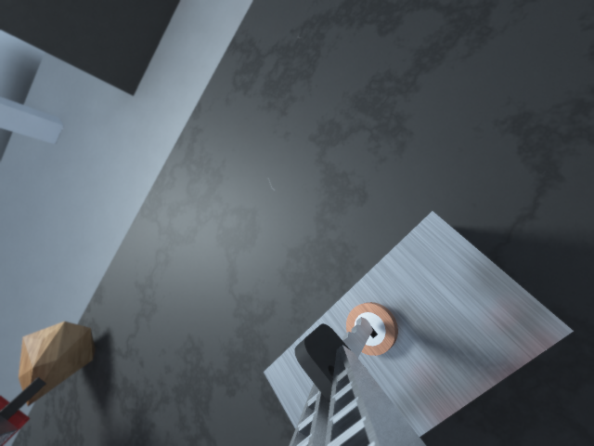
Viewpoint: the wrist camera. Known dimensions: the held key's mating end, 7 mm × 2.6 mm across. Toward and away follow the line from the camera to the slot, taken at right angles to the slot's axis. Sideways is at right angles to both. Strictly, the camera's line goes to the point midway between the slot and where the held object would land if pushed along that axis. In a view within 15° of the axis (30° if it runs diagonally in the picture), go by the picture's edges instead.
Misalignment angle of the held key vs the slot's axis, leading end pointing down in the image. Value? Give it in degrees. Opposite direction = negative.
-10
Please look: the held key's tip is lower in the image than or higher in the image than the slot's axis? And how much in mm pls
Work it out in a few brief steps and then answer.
Leading end at [365, 322], slot at [369, 328]
Gap along the axis ≈ 3.8 mm
Pushed straight in, it lands at [368, 321]
Its miss has a component of 7.2 px up in the image
Scale that way ≈ 2.65 px/mm
Offset = 7.2 / 2.65 = 2.7 mm
=> Higher, 2.7 mm
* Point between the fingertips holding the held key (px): [337, 358]
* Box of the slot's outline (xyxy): [361, 319, 378, 338]
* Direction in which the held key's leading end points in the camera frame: [0.40, 0.04, 0.92]
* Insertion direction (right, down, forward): [0.54, 0.14, 0.83]
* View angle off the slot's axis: 21 deg
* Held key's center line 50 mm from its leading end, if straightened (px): [301, 348]
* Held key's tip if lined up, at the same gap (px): [366, 330]
